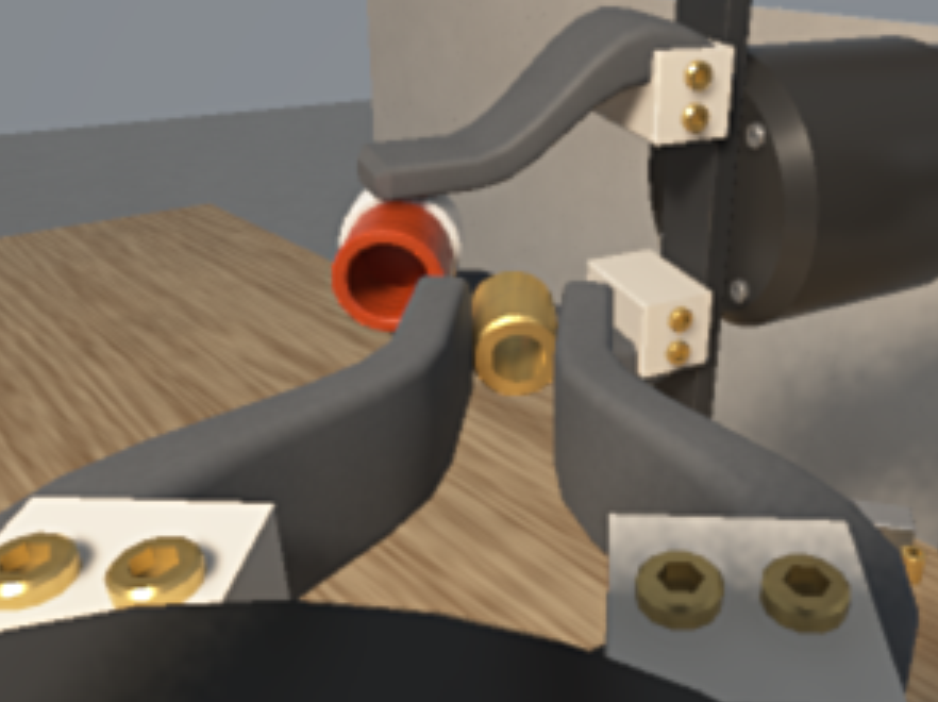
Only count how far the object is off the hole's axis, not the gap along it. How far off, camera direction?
15 mm too close to the camera.
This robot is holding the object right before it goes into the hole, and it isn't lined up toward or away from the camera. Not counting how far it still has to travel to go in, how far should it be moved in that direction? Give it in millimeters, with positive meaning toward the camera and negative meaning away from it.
-15 mm
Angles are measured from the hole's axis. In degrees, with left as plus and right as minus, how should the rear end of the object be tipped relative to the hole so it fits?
+4°
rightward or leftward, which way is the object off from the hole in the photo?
rightward
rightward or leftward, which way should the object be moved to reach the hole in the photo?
leftward
